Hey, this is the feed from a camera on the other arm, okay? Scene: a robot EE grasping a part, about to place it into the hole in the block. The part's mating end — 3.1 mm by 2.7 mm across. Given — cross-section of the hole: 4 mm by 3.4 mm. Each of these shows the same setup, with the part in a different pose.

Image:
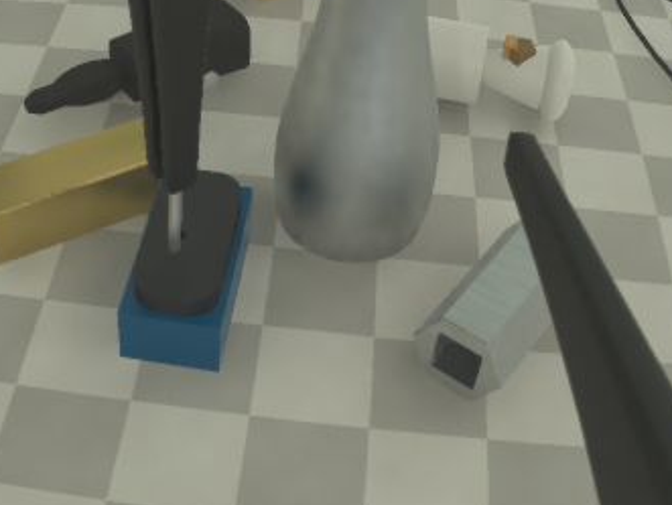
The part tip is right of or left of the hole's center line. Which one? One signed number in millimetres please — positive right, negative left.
-1
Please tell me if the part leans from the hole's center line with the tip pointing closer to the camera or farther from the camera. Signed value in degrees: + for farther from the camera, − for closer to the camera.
-3
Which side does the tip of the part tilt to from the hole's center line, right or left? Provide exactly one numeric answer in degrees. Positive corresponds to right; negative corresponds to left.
-1
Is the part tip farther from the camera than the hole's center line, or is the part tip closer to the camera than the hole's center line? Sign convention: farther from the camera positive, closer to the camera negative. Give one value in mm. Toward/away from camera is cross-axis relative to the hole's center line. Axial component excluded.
-8

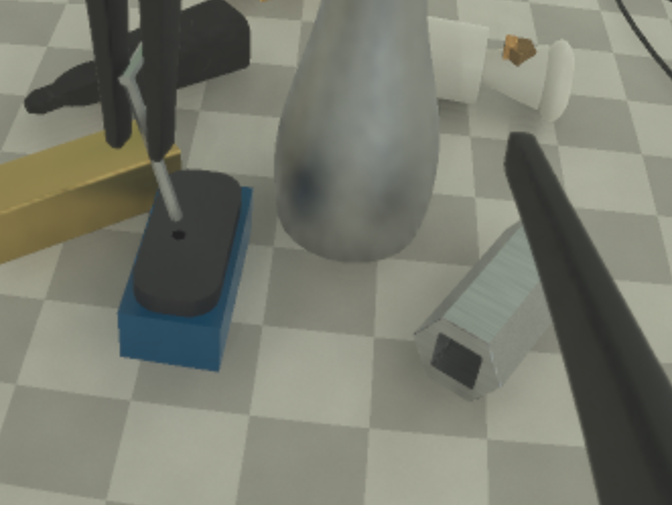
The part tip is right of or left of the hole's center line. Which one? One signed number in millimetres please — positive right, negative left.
0
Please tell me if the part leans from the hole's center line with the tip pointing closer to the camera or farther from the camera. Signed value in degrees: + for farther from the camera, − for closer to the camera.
-4
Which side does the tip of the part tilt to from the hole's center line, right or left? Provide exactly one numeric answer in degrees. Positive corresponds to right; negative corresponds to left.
14
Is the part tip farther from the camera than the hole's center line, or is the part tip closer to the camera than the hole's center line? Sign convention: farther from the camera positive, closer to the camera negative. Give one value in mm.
-3

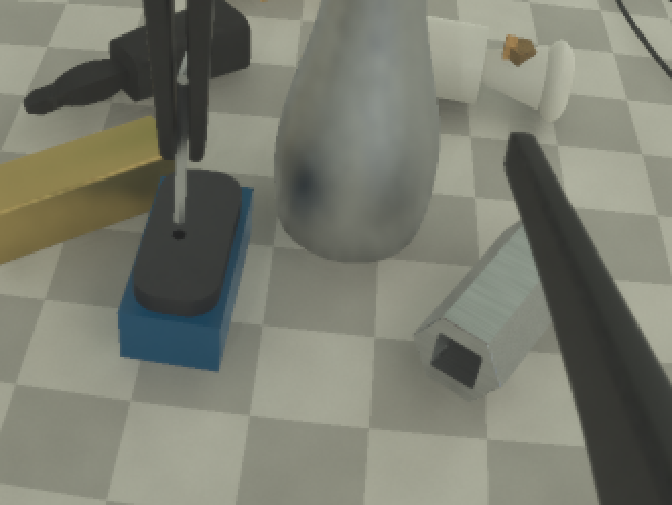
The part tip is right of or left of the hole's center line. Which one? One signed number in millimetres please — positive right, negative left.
0
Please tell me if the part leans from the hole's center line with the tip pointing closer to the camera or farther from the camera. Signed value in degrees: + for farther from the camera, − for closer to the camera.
-3
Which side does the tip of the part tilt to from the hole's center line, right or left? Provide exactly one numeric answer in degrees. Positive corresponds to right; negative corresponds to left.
-2
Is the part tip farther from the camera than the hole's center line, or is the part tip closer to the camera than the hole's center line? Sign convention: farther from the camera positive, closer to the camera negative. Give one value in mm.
-3

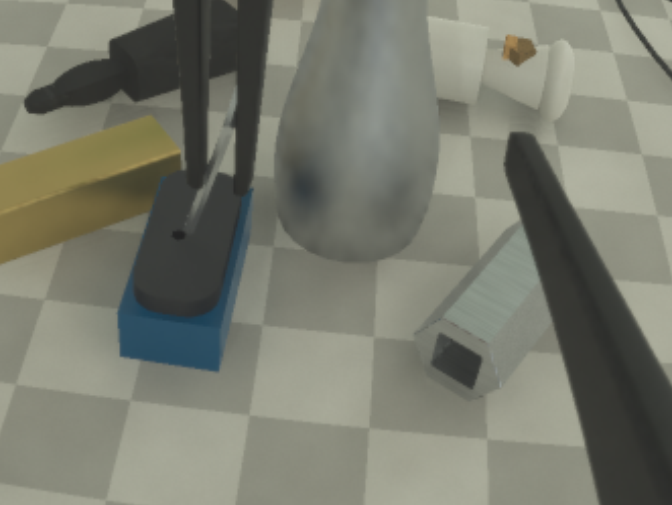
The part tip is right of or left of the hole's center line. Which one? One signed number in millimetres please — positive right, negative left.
3
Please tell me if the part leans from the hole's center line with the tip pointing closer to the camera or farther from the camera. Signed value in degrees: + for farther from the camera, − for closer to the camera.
13
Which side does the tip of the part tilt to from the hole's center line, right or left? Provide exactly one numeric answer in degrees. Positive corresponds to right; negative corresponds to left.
-12
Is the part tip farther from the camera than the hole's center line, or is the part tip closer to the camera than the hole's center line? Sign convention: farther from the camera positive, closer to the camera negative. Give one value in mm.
-1
